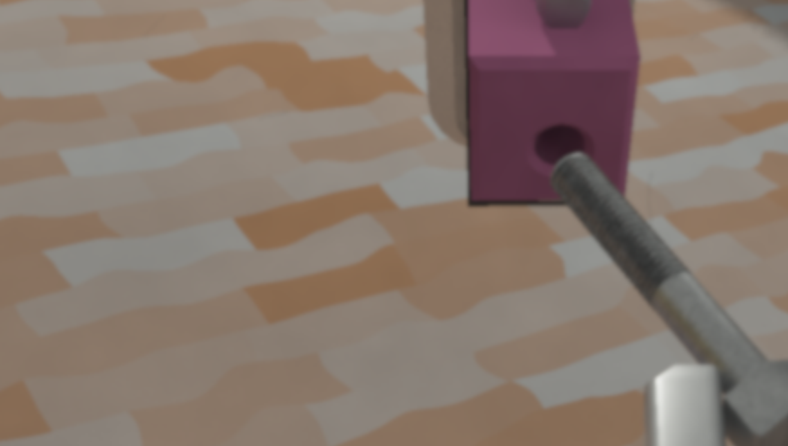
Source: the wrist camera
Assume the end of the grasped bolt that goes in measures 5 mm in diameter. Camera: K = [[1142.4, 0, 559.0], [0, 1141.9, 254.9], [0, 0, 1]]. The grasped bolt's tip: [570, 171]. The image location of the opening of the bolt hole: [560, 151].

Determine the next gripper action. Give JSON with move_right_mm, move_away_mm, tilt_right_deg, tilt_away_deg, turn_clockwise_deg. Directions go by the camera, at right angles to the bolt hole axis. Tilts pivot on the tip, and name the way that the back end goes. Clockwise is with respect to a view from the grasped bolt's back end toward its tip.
{"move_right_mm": -0.8, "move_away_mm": 2.9, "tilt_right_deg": -25, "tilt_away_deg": -3, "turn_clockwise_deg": 0}
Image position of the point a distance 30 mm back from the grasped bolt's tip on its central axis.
[740, 371]
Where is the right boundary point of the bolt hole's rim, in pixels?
[586, 148]
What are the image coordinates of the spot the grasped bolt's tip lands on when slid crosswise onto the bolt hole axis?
[564, 193]
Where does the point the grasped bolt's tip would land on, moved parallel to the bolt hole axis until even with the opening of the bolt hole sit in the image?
[565, 129]
